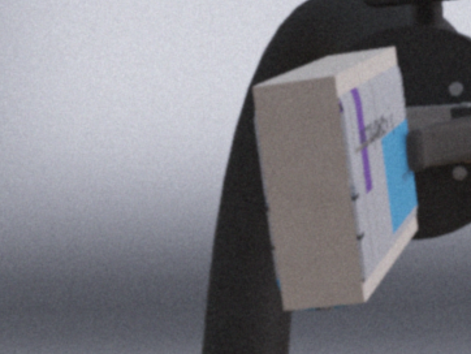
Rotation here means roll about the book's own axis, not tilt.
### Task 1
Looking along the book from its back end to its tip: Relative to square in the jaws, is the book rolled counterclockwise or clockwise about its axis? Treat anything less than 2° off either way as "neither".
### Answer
clockwise
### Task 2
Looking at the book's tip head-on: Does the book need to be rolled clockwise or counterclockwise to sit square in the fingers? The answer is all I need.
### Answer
clockwise
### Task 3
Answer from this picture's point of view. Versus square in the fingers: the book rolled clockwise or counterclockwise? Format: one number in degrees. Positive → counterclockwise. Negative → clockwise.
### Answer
4
